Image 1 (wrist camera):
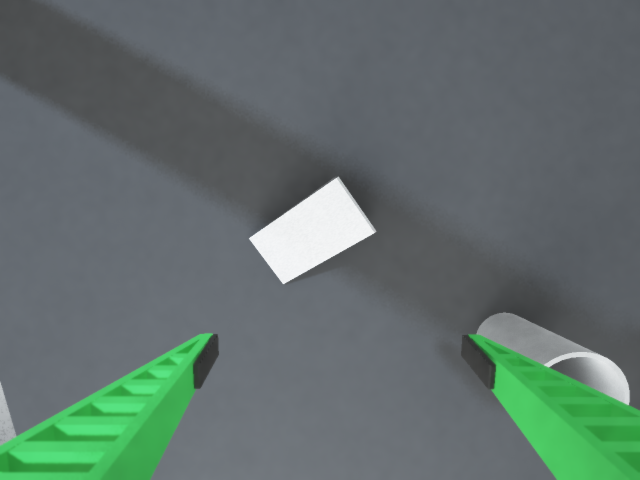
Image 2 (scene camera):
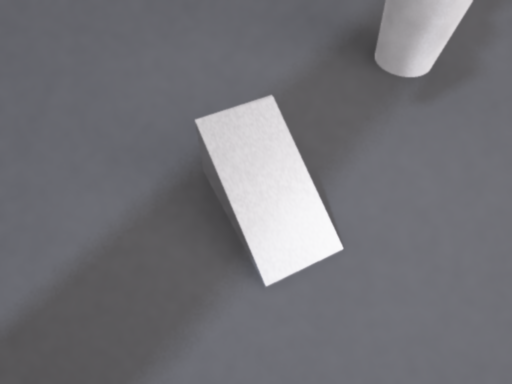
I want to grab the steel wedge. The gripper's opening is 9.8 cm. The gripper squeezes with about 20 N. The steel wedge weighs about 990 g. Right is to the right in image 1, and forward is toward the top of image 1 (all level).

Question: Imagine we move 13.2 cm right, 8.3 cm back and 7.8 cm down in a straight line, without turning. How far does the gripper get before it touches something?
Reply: All the way
